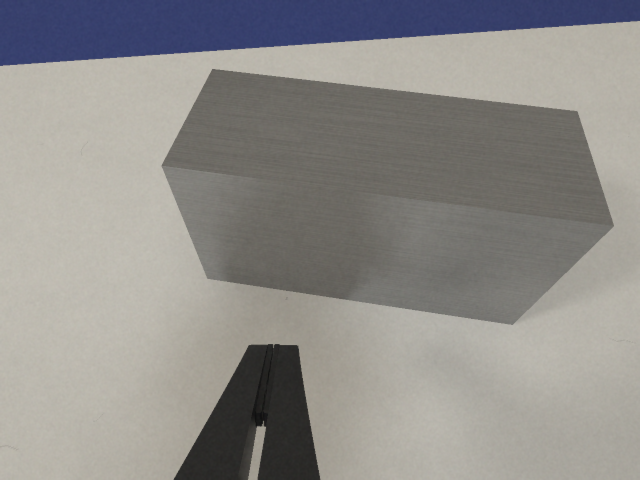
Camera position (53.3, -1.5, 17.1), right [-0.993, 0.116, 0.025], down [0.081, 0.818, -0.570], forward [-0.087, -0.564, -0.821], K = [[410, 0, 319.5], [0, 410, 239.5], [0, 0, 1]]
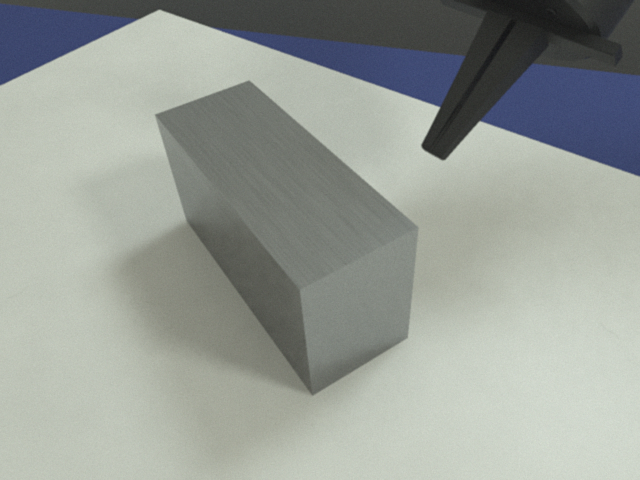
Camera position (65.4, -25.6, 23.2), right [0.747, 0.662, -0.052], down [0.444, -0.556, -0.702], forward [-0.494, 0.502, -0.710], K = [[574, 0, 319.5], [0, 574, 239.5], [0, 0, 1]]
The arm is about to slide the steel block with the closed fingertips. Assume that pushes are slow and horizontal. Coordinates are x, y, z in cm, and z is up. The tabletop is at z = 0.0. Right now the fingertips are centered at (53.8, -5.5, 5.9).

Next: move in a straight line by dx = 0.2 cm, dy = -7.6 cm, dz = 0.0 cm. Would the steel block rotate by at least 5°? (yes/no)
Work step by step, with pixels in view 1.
The push goes from (274, 350) to (258, 157).
In view 1, it goes mostly up.
The center of mass is at (371, 204). Projected to the push's height, it's at (378, 167).
The push's line passes left of the center of mass.
Pushing up, left of the center of mass, turns it clockwise.
Answer: yes

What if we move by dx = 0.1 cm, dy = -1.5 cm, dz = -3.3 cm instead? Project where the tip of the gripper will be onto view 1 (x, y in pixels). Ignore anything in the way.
(274, 341)

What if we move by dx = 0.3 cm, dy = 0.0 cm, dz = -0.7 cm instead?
(263, 359)

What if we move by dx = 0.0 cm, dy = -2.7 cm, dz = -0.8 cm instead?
(271, 280)

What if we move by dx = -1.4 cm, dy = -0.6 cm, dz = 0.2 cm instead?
(321, 321)

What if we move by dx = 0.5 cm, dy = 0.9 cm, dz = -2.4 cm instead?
(266, 405)
